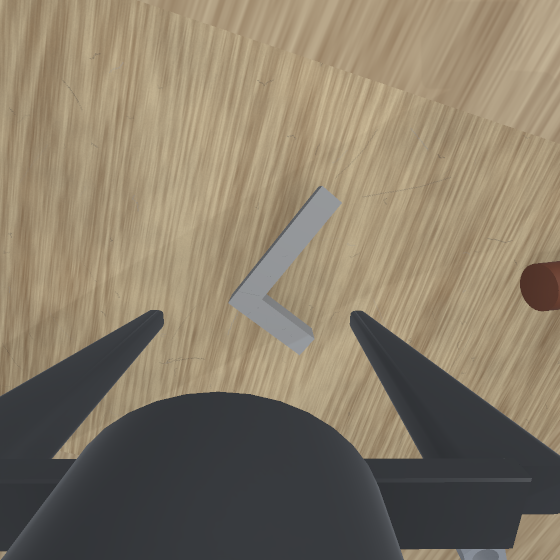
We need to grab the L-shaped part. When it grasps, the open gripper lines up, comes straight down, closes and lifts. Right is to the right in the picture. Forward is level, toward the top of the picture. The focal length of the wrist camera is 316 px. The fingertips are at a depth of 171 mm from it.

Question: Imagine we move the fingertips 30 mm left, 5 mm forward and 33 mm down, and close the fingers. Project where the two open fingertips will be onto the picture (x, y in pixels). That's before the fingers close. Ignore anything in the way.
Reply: (132, 291) and (291, 292)

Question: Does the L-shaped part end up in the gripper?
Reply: Yes

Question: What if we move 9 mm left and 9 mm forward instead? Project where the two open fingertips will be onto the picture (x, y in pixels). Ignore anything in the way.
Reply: (146, 303) and (334, 303)

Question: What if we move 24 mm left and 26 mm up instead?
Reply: (92, 339) and (311, 340)
